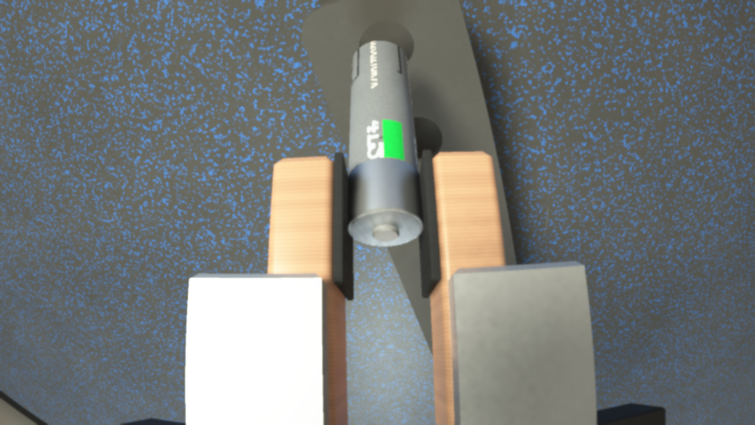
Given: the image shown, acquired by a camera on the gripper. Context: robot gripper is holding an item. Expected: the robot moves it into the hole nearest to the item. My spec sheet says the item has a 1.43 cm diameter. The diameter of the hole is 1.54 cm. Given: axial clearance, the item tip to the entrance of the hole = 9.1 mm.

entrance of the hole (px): [386, 47]
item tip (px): [379, 62]
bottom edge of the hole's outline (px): [386, 72]
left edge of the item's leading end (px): [352, 62]
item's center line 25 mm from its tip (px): [382, 131]
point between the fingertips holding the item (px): [383, 174]
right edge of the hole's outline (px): [414, 47]
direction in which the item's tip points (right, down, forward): [-0.02, -0.85, 0.53]
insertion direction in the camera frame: [0.03, -0.57, 0.82]
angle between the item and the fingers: 12.7°
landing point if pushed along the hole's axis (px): [380, 54]
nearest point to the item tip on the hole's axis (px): [386, 54]
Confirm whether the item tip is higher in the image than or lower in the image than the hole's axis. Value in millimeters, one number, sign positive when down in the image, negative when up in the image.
2.1
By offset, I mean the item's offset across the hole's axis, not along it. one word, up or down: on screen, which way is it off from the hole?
down
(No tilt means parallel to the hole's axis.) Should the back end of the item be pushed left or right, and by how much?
Left, 2.7°
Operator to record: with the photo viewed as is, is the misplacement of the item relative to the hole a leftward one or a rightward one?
Leftward
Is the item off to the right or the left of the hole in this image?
The left
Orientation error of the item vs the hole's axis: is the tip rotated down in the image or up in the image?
up
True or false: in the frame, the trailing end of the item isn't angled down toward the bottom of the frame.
False
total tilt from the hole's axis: 23.5°
